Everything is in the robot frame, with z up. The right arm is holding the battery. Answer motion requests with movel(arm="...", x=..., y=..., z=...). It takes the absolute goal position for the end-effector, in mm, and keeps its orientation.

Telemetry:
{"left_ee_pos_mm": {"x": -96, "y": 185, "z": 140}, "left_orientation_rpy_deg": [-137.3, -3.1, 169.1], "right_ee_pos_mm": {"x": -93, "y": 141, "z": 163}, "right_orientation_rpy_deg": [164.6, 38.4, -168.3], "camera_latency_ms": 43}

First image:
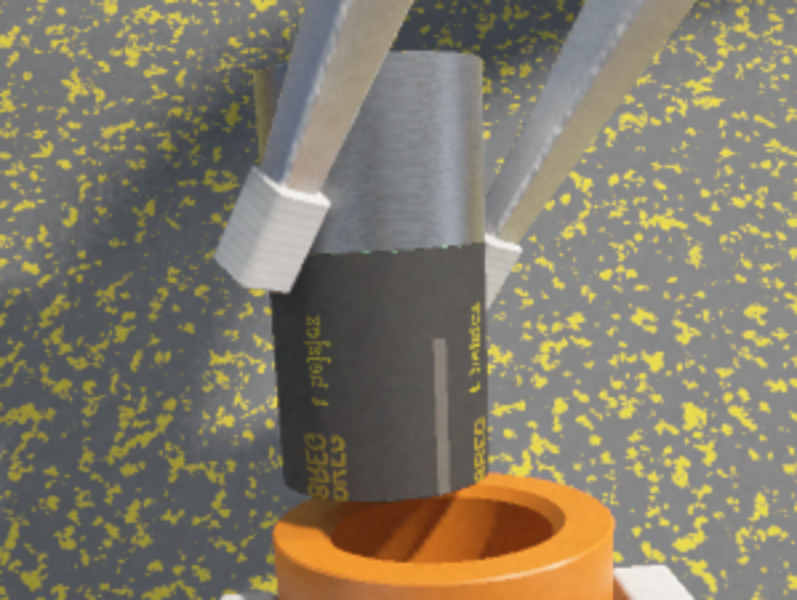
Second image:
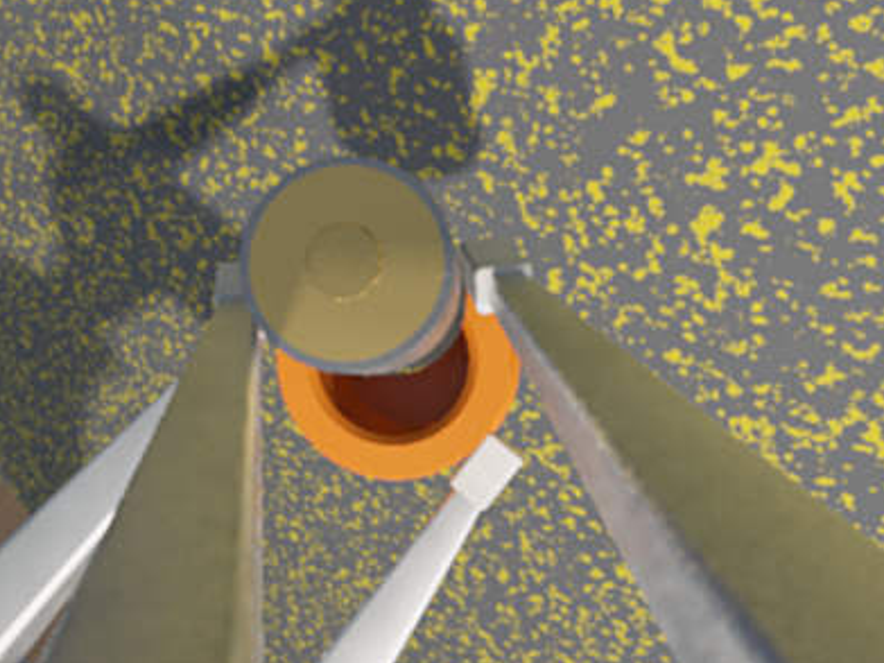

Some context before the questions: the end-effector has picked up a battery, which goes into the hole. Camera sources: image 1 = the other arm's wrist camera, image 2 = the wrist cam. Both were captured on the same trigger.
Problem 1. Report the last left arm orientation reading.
[-137.3, -3.1, 169.1]
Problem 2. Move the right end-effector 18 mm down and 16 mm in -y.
movel(arm="right", x=-93, y=125, z=145)
